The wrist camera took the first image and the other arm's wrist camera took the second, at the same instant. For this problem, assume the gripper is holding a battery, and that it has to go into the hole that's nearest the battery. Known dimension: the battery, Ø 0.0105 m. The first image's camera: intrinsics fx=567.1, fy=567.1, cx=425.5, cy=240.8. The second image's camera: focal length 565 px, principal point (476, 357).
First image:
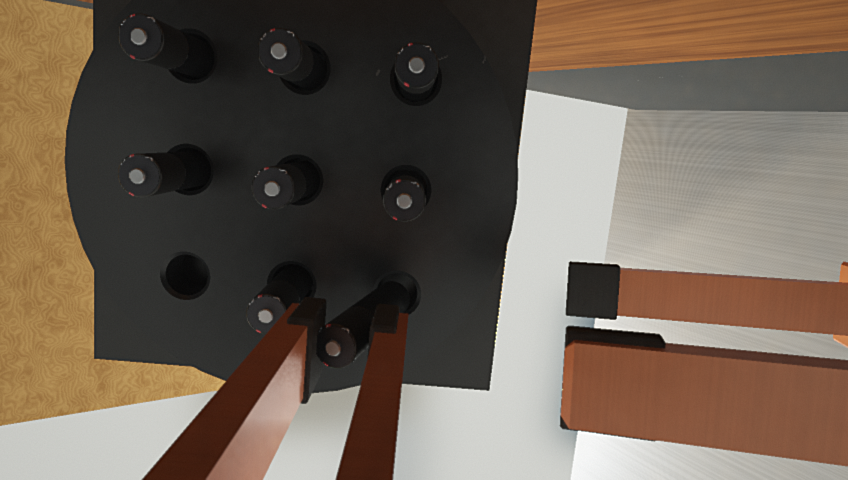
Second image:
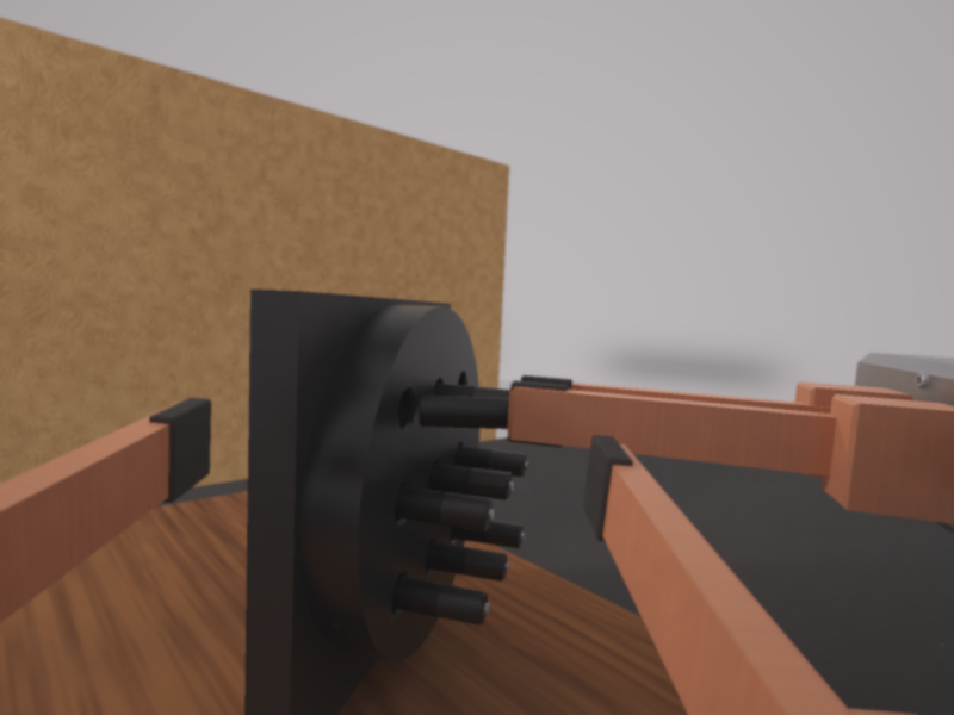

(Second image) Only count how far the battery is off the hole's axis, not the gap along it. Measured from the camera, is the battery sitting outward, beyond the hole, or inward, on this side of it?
Outward
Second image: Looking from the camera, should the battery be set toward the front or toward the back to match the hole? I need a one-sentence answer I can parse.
It should be set toward the front.
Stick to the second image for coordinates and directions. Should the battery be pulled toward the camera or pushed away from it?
pulled
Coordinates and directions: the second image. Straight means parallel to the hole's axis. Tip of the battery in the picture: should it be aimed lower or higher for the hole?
higher
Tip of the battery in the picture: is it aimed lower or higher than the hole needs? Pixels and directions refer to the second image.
lower
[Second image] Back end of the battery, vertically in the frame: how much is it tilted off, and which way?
3°, up
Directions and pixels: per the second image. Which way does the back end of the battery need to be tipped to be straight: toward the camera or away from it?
The back end needs to be tipped toward the camera.
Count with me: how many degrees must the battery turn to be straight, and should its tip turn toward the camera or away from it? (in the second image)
15 degrees, away from the camera.
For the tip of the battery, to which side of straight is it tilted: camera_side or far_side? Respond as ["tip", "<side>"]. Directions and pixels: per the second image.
["tip", "camera_side"]
